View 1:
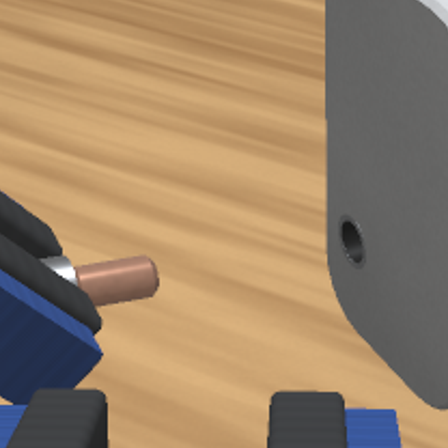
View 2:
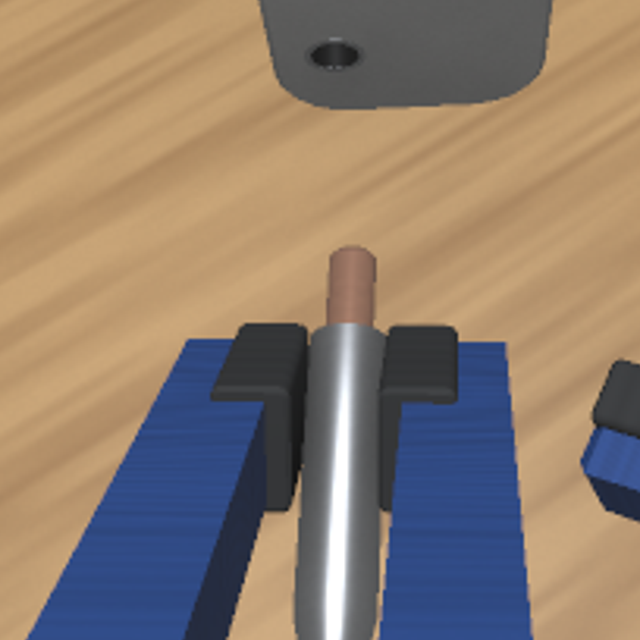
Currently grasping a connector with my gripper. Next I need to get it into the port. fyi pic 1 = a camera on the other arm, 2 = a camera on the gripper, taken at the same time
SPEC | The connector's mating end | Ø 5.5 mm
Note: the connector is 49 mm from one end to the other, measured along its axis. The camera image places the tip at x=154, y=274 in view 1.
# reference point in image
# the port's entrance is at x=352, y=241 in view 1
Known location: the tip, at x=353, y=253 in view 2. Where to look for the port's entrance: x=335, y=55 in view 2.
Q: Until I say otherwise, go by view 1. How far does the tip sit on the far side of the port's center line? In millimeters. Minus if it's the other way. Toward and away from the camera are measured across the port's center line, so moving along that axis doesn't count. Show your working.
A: View 1: tip at x=154, y=274, port at x=352, y=241
View 2: tip at x=353, y=253, port at x=335, y=55
Let g be the gap along the axis, d the offset away from view 1's camera, and s the offset downward in view 1
s ≈ -3.4 mm
In view 1 it looks 25.4 mm out along the axis: 0.91 g + 0.41 d = 25.4
In view 2 it looks 1.4 mm across the axis (right is positive): -0.77 d + 0.64 s = 1.4
Solving: g = 30.0 mm, d = -4.6 mm
=> -4.6
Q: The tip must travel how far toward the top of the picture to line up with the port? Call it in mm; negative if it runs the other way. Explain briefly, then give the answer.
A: Tip at x=154, y=274, port at x=352, y=241
Gap along the axis ≈ 30.0 mm
Pushed straight in, it lands at x=358, y=214
Its miss has a component of 24.9 px toward the top of the picture
Scale that way ≈ 7.31 px/mm
Offset = 24.9 / 7.31 = 3.4 mm
=> -3.4
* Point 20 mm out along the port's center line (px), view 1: x=221, y=281
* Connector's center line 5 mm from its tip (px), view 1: x=116, y=281
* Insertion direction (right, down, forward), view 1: [0.88, -0.29, 0.38]
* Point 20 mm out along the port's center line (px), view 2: x=339, y=196
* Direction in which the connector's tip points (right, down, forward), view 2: [0.00, -0.89, 0.46]
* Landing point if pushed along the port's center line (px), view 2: x=345, y=32
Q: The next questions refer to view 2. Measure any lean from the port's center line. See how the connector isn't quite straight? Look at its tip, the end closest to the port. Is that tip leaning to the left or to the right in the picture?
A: Right
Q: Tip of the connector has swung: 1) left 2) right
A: 2
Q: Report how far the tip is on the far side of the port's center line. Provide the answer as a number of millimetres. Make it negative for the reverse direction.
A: -5.6
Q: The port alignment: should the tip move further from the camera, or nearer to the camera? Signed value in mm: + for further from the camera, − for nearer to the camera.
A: 5.6
